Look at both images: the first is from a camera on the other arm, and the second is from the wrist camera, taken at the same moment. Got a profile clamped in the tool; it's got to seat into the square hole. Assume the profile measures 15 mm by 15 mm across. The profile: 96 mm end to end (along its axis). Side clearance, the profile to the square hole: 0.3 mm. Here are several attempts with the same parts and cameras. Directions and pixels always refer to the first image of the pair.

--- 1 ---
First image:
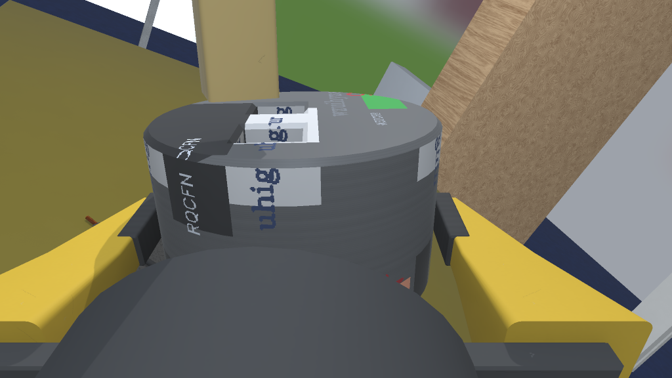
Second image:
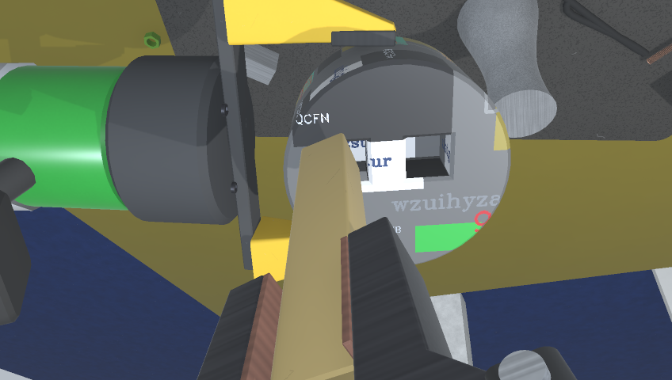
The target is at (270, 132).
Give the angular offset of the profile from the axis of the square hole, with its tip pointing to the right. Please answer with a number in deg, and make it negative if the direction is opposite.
-1
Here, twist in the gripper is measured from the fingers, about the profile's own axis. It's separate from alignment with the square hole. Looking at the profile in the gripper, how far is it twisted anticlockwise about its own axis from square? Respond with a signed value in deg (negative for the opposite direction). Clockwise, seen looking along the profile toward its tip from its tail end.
-6
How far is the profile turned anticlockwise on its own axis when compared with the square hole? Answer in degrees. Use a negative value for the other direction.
19
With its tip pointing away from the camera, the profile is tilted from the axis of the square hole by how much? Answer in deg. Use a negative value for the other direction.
0
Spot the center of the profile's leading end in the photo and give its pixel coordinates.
(239, 94)
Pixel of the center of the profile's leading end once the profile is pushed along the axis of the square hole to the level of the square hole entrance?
(243, 138)
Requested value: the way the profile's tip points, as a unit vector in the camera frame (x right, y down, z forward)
[-0.01, 0.93, 0.38]

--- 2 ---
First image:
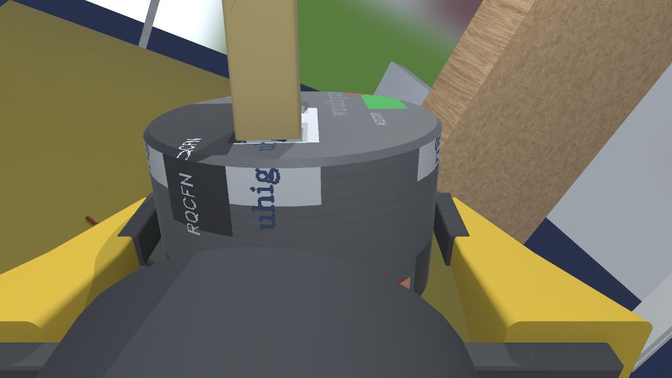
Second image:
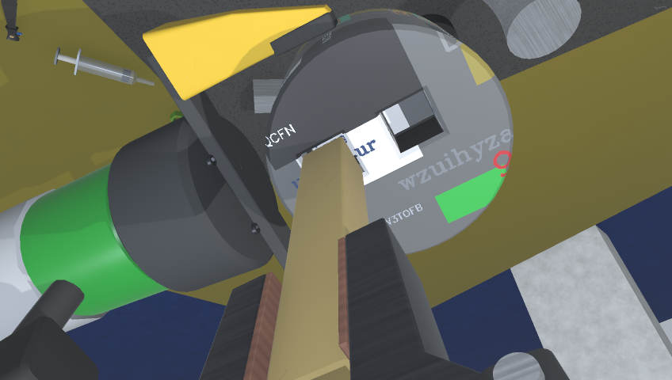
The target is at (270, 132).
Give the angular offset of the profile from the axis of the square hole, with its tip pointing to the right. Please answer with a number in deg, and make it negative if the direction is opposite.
0
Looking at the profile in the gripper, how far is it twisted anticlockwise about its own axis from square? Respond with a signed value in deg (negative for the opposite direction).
0
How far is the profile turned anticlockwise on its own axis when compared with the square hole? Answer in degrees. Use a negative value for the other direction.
0
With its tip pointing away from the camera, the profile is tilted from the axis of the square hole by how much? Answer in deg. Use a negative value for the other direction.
0
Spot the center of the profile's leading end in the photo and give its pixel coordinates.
(270, 131)
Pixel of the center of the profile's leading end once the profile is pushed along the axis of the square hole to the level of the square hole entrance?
(270, 132)
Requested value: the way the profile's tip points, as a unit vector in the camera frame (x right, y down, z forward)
[0.01, 0.92, 0.38]

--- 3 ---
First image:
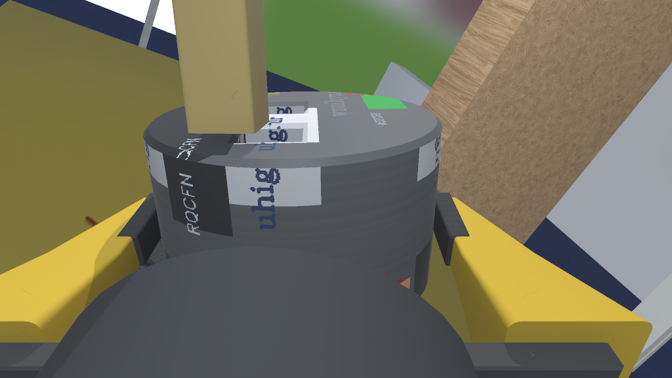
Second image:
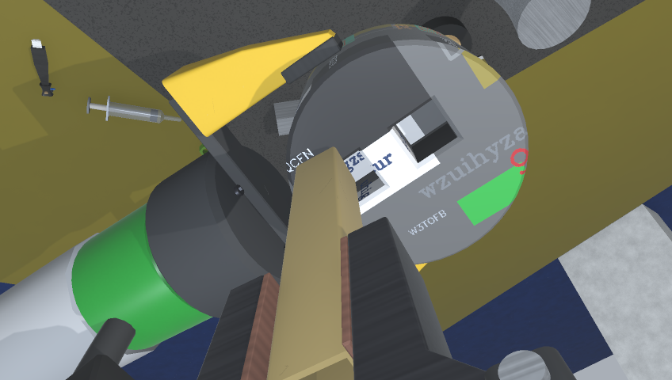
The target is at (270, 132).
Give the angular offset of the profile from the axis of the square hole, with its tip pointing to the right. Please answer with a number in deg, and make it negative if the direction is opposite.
-1
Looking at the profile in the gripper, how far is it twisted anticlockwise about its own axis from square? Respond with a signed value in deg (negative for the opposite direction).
0
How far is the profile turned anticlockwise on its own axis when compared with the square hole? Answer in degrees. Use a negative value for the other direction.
-8
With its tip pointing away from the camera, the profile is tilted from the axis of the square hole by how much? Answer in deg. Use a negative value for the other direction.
-3
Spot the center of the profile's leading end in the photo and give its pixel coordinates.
(231, 126)
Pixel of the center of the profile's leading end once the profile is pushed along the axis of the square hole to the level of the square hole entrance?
(232, 138)
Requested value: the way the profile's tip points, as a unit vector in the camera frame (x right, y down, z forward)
[0.01, 0.94, 0.34]

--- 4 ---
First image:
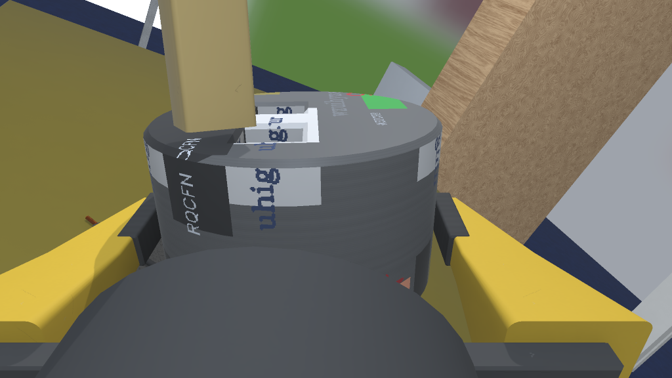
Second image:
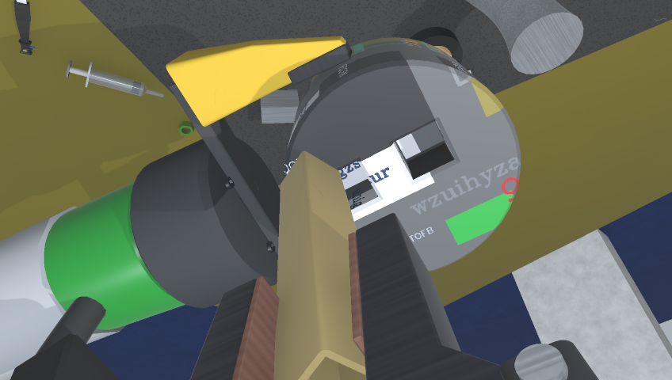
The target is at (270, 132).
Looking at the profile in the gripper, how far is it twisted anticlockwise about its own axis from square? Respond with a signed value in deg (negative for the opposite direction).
27
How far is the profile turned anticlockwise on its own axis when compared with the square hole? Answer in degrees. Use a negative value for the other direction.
27
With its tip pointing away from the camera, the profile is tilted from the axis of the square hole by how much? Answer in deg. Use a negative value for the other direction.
-6
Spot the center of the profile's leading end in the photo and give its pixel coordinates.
(214, 125)
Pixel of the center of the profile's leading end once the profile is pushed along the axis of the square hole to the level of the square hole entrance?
(216, 142)
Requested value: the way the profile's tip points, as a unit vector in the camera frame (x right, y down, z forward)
[0.02, 0.96, 0.28]
